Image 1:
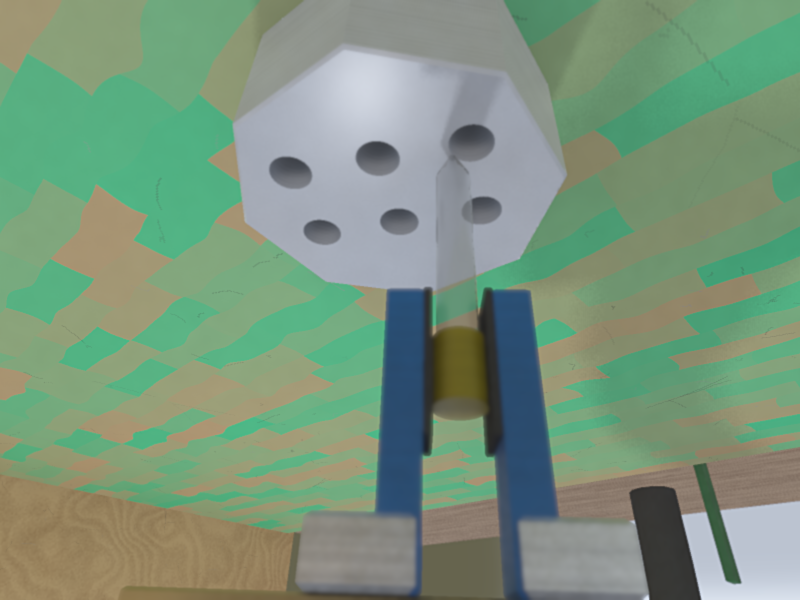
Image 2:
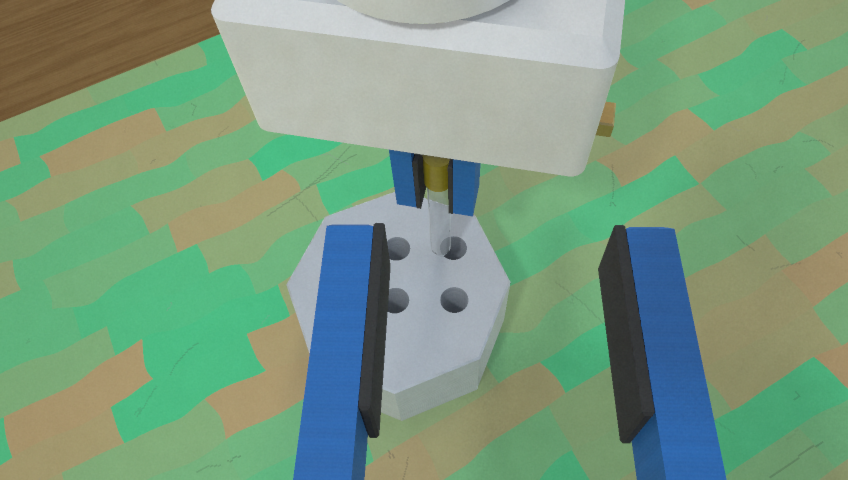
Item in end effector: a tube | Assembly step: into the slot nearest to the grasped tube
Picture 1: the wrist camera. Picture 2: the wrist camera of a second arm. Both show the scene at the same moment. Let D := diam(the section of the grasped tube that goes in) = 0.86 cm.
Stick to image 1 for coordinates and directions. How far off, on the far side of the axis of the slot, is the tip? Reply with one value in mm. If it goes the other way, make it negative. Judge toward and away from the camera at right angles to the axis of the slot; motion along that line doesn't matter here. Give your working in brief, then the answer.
Image 1: tip at (452, 158), slot at (471, 143)
Image 2: tip at (440, 255), slot at (453, 247)
Let g be the gap along the axis, d the offset away from image 1's camera, and s the offset to the right in image 1
s ≈ -5.1 mm
In image 1 it looks 3.1 mm out along the axis: 0.63 g + 0.77 d + 0.02 s = 3.1
In image 2 it looks -3.1 mm out along the axis: 0.48 g - 0.87 d - 0.07 s = -3.1
Solving: g = 0.1 mm, d = 4.0 mm
Final answer: 4.0
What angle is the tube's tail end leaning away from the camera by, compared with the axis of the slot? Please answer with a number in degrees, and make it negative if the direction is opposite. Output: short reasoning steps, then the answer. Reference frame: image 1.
If it were straight, the tube would be seen about 41° from end-on
It's seen about 39° from end-on
Its tail end leans 41 - 39 = 2° toward the camera, so its tip points away from the camera
Final answer: -2
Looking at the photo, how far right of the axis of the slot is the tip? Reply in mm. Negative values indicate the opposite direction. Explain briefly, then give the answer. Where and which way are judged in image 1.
Tip at (452, 158), slot at (471, 143)
Gap along the axis ≈ 0.2 mm
Pushed straight in, it lands at (452, 157)
Its miss has a component of 20.0 px left
Scale that way ≈ 3.92 px/mm
Offset = 20.0 / 3.92 = 5.1 mm
Final answer: -5.1
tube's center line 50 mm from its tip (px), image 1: (457, 318)
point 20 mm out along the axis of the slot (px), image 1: (475, 200)
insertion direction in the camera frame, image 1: [0.03, -0.83, 0.56]
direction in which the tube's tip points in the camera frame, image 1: [0.04, -0.81, 0.58]
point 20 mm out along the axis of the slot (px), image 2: (453, 224)
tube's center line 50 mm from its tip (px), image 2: (438, 188)
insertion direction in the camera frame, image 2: [0.04, 0.49, 0.87]
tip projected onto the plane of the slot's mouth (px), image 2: (440, 255)
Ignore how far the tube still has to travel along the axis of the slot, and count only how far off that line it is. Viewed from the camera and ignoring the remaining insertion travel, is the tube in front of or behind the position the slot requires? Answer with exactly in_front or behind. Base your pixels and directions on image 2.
in_front
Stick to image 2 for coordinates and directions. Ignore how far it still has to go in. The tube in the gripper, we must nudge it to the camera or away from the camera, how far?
Away from the camera, 3.5 mm.
